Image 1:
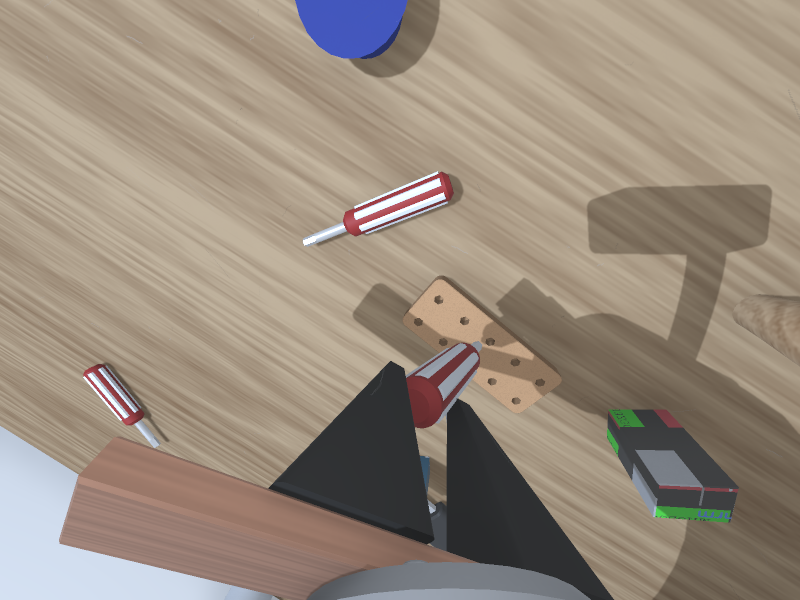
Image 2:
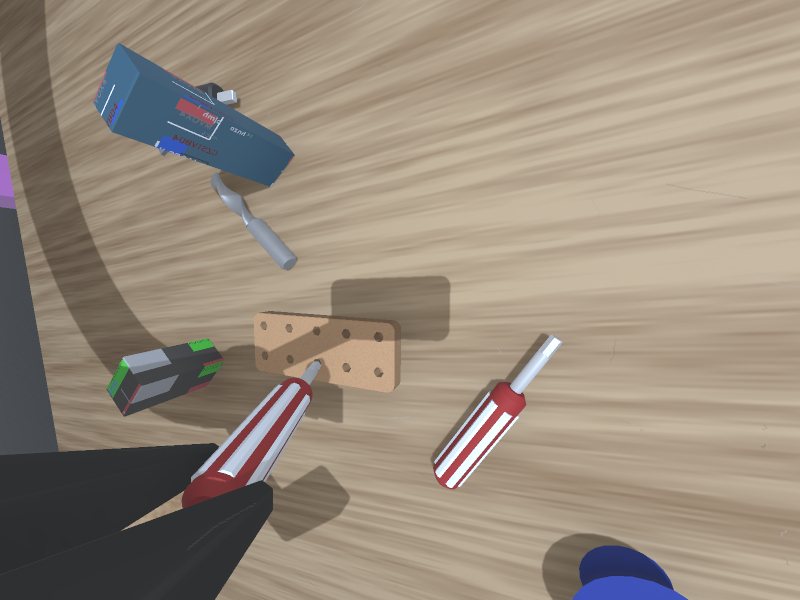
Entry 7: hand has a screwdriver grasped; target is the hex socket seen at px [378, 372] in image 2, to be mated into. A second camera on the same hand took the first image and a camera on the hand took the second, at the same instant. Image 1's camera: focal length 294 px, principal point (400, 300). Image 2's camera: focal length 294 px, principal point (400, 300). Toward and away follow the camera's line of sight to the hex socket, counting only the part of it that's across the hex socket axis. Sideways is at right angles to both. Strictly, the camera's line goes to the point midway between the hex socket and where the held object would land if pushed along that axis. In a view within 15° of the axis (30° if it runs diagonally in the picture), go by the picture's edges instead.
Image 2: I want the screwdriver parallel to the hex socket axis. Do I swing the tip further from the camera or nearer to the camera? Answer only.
Nearer

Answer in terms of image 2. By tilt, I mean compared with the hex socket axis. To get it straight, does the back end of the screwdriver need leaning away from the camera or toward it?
Away from the camera

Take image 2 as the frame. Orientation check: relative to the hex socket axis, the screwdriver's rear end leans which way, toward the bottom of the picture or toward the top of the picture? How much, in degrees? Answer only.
14° down

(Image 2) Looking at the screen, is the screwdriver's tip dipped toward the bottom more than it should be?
No

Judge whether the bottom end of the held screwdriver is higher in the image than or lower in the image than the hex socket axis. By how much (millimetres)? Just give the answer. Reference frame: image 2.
23 mm higher

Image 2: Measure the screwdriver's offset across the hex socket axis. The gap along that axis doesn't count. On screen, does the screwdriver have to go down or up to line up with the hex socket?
Down

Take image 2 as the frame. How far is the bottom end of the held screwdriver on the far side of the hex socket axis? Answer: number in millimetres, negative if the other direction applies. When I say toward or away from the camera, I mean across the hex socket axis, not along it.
29

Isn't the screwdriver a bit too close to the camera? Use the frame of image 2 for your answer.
No

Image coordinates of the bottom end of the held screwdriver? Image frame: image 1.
(477, 345)

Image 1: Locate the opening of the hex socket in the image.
(438, 299)

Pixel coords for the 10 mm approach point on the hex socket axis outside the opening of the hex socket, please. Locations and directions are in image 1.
(437, 305)

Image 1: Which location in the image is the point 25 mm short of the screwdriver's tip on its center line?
(468, 353)

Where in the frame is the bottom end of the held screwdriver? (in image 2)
(316, 365)

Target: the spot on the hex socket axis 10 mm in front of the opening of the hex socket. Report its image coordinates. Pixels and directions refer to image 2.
(371, 377)

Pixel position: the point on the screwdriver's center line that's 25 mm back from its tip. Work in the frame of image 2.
(303, 383)

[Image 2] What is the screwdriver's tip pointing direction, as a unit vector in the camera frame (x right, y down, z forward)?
[0.00, -0.16, 0.99]

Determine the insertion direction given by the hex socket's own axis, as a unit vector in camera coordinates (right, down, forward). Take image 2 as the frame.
[0.36, -0.09, 0.93]

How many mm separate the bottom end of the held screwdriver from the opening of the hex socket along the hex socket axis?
12 mm

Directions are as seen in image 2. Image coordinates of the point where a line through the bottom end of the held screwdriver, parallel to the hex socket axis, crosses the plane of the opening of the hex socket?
(328, 360)

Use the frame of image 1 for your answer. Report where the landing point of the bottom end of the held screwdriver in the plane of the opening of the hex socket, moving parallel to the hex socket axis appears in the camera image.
(476, 337)
